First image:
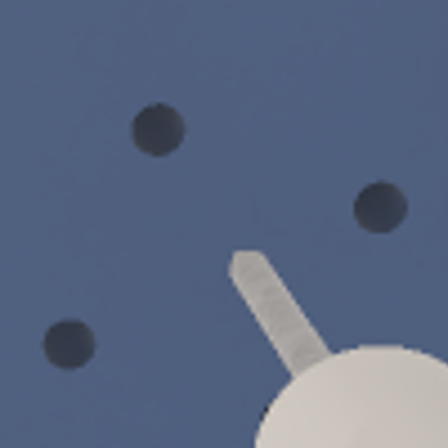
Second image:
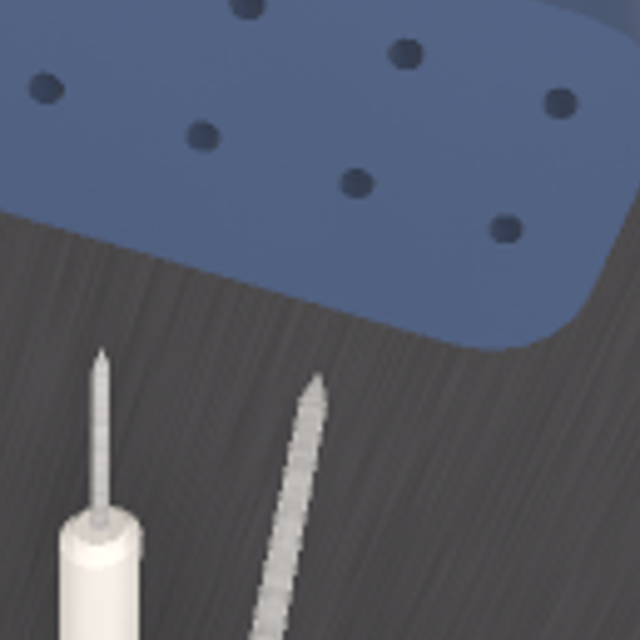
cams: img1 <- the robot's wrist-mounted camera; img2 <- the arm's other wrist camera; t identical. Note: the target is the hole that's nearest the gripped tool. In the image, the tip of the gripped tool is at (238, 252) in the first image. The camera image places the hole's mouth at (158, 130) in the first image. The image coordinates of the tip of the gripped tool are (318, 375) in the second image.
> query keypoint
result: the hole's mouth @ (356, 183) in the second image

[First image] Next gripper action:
It's lined up and straight, so guide it straight in.
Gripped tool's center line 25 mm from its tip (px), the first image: (335, 400)
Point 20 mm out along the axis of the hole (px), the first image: (212, 212)
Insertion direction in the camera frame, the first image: [0.02, -0.25, 0.97]
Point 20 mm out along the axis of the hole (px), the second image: (331, 312)
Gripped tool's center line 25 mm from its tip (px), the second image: (271, 613)
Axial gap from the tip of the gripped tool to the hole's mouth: 28 mm
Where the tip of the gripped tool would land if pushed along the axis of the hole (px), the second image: (356, 183)
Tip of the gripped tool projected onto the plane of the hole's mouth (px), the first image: (158, 130)
